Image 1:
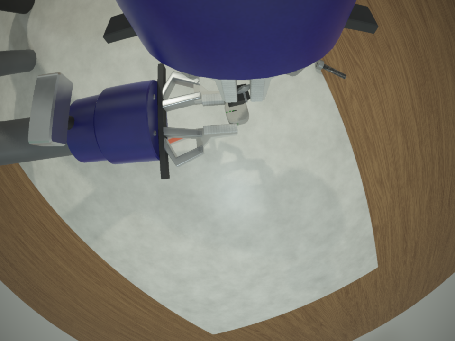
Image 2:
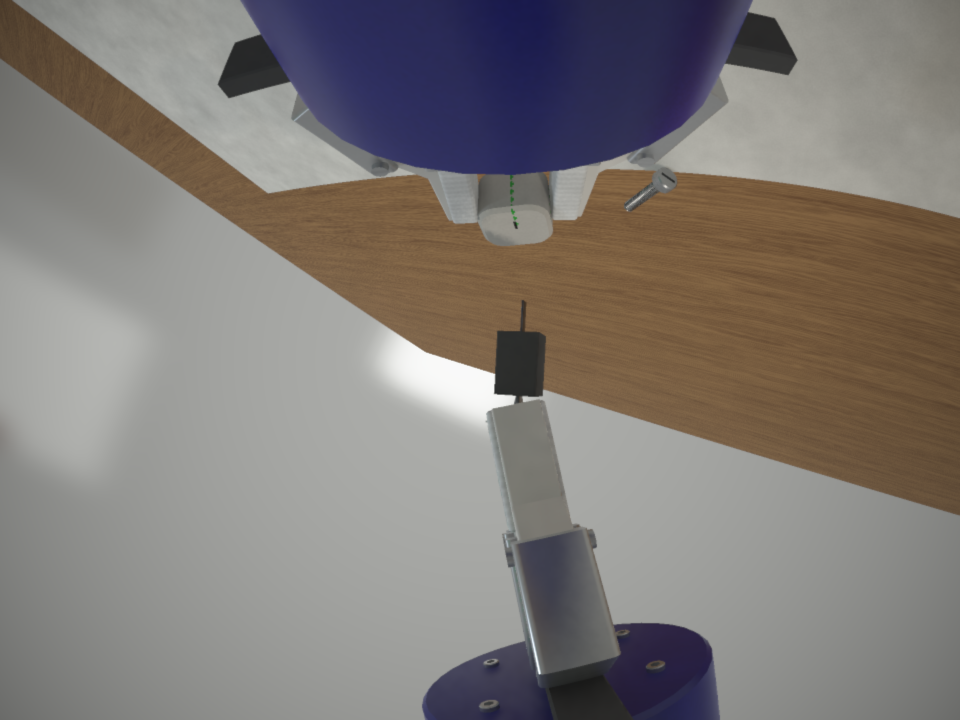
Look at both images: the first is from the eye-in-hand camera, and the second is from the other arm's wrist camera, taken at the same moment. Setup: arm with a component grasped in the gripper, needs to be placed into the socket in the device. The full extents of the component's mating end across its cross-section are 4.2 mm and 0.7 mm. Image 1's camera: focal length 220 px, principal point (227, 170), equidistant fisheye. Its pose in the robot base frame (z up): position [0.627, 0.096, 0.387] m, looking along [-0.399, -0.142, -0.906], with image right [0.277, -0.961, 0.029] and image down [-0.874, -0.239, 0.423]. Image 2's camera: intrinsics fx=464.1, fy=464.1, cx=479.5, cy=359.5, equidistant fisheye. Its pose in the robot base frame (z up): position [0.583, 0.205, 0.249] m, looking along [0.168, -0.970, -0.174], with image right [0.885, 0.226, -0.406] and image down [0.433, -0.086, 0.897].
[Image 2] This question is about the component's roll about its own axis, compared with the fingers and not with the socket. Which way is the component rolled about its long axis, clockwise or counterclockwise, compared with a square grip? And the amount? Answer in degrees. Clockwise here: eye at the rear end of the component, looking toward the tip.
Can't tell exactly from this view: probably between 0° and 31° counterclockwise. A closer look or another angle would help.
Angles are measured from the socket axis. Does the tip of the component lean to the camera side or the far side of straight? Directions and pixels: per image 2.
It leans to the camera side, by 16°.
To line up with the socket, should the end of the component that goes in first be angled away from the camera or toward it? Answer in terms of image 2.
away
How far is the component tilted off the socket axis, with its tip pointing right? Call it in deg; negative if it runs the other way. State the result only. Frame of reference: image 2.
3
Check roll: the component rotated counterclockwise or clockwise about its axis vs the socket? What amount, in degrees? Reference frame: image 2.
Unclear from this view: probably between 14° clockwise and 18° counterclockwise. A closer look or another angle would help.
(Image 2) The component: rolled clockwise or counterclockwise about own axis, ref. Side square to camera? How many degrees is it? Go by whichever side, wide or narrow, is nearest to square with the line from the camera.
Unclear from this view: probably between 2° clockwise and 29° counterclockwise. A closer look or another angle would help.
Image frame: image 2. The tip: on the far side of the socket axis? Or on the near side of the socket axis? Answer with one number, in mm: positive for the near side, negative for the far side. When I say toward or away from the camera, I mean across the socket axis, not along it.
0.2
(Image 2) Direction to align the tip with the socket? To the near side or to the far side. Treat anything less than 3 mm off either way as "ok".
ok
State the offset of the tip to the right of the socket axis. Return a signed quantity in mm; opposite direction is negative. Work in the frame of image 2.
2.2
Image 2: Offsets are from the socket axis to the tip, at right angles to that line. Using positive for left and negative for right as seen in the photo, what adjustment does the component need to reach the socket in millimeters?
+2.2 mm
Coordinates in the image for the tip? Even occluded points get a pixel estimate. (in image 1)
(232, 101)
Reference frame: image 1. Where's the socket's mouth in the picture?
(234, 110)
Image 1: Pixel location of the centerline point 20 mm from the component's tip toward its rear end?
(237, 95)
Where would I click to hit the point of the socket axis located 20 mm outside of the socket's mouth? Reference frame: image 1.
(233, 105)
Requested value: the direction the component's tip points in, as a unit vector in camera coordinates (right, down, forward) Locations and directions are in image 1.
[-0.19, -0.08, 0.98]
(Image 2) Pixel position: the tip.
(524, 301)
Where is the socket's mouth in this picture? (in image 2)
(515, 225)
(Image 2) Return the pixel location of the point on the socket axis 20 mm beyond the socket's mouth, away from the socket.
(516, 281)
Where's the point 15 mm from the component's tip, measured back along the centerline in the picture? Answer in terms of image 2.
(521, 353)
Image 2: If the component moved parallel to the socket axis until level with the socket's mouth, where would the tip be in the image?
(522, 224)
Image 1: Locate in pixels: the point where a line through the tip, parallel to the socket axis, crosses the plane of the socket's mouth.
(233, 108)
